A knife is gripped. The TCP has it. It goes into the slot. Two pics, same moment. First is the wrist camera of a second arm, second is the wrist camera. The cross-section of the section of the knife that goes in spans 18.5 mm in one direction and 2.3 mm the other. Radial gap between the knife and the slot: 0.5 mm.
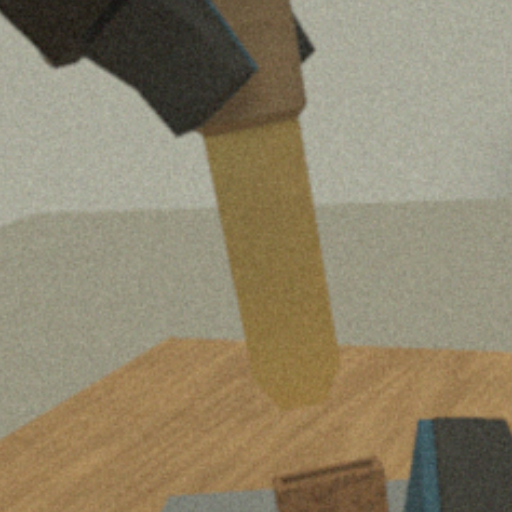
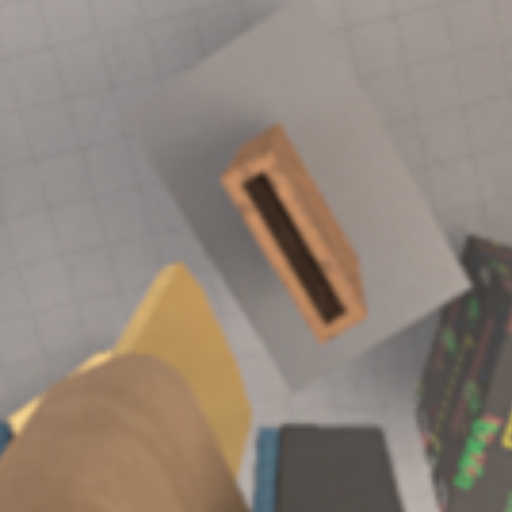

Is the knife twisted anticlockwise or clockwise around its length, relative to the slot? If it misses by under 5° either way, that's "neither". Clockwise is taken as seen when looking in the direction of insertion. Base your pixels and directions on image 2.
clockwise

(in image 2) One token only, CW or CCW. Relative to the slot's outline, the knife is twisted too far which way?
CW
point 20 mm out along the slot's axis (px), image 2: (292, 274)
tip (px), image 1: (303, 406)
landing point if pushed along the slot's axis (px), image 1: (310, 451)
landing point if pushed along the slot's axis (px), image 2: (220, 310)
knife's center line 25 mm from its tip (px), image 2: (192, 383)
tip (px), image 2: (214, 326)
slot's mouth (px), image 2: (295, 249)
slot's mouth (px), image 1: (327, 471)

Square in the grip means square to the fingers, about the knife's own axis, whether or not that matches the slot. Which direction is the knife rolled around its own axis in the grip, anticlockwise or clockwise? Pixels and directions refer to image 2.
anticlockwise
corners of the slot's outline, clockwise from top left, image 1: (280, 477), (370, 459), (374, 465), (282, 484)
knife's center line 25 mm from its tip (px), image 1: (281, 290)

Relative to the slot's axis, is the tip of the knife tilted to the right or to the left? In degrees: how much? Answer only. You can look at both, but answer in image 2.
2° right

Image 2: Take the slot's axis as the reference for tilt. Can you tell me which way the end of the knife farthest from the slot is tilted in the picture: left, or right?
Left
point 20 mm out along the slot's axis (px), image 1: (313, 381)

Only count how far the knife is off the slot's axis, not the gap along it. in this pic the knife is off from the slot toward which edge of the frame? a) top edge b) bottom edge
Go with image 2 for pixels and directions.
b

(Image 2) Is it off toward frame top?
No

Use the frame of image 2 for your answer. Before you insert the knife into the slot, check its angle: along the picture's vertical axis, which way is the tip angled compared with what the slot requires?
Up

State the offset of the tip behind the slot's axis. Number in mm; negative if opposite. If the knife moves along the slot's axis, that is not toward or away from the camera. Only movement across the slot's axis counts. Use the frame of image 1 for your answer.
11.4
